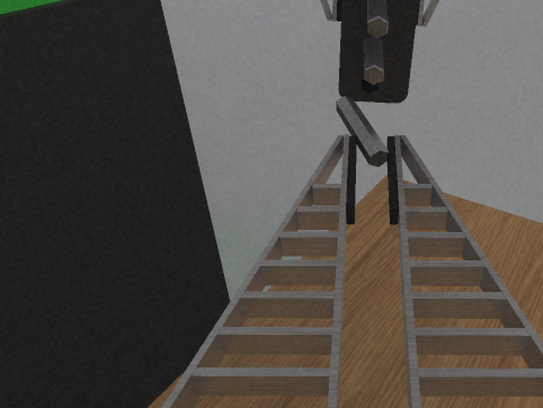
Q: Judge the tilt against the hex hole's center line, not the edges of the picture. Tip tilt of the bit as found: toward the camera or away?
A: As found, the tip is tilted 2° toward the camera.

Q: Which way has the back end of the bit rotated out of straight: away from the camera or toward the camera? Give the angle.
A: Away from the camera, 2°

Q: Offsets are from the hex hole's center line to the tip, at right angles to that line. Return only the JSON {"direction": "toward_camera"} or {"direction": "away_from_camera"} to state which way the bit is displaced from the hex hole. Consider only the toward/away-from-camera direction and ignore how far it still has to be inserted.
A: {"direction": "away_from_camera"}

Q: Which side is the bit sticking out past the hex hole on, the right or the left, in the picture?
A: left

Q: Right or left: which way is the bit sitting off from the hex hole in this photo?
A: left

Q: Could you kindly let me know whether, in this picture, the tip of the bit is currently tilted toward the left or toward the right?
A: The tip is tilted toward the left.

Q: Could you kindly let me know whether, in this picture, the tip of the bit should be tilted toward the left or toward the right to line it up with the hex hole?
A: The tip should be tilted toward the right.
